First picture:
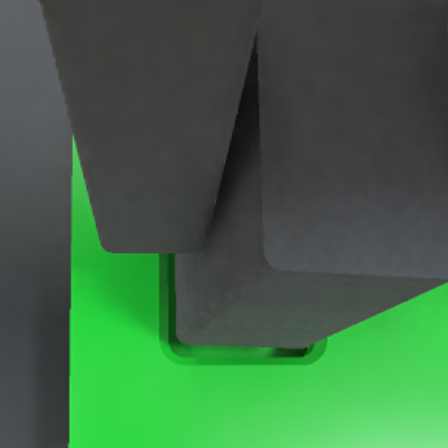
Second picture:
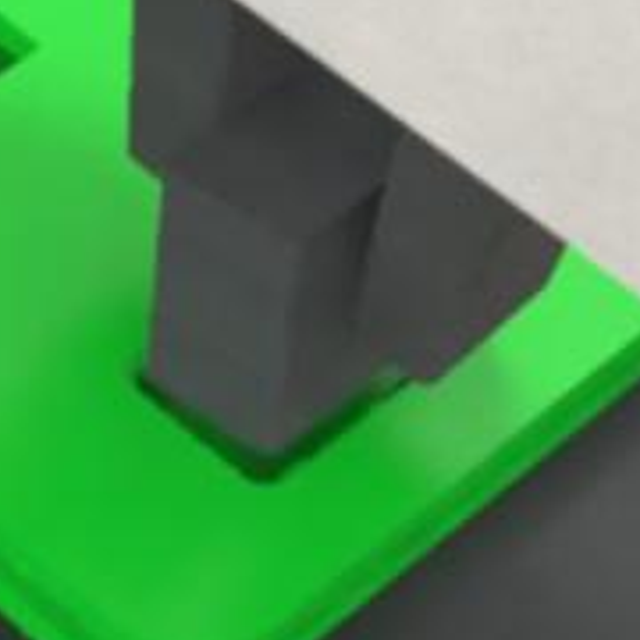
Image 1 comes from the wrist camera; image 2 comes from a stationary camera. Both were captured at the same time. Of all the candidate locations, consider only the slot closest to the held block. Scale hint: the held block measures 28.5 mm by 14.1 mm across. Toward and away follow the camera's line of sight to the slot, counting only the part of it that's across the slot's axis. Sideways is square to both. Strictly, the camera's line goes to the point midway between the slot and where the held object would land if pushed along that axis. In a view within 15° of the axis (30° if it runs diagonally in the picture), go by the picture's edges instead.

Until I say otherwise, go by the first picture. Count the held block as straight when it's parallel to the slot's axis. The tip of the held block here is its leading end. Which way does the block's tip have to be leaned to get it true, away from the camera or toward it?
Away

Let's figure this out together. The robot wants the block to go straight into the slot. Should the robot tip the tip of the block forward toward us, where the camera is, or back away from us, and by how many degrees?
Back away from us, 4.4 degrees.

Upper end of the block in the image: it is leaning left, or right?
right

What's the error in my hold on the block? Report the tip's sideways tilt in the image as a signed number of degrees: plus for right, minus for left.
-8.2°
